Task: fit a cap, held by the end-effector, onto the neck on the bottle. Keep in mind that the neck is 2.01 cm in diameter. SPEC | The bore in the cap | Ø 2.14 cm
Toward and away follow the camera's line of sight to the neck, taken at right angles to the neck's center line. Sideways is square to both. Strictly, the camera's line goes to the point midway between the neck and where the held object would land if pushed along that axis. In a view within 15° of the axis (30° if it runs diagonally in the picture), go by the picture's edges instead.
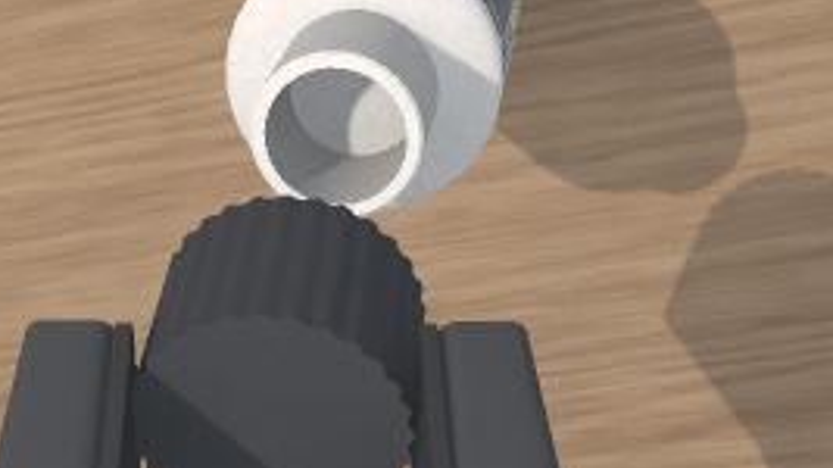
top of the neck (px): [335, 137]
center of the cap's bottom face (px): [293, 305]
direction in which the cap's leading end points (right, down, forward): [0.13, -0.60, 0.79]
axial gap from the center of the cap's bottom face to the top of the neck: 33.9 mm
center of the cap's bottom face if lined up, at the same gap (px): [281, 254]
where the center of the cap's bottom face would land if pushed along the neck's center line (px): [345, 181]
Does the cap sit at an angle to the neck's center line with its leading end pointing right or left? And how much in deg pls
7° left
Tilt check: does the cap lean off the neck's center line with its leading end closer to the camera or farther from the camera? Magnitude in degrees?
9° closer
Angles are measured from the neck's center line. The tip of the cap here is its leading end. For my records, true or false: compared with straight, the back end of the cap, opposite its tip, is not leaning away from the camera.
False
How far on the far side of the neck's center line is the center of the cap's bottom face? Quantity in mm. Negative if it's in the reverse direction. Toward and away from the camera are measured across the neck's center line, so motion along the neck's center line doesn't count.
4.5
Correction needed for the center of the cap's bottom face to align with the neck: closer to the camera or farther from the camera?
closer
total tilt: 12°
